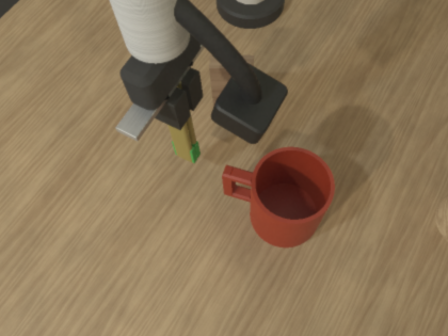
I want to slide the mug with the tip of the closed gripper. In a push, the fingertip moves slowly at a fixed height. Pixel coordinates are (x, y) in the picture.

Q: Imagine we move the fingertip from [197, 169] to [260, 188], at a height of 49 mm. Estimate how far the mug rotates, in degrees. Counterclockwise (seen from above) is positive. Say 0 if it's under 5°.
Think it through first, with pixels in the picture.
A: In the picture, it goes mostly right.
The center of mass is at [281, 200]. Projected to the push's height, it's at [282, 195].
The push's line passes through the center of mass.
Pushing right, through the center of mass, slides it with almost no turn.
Answer: 0
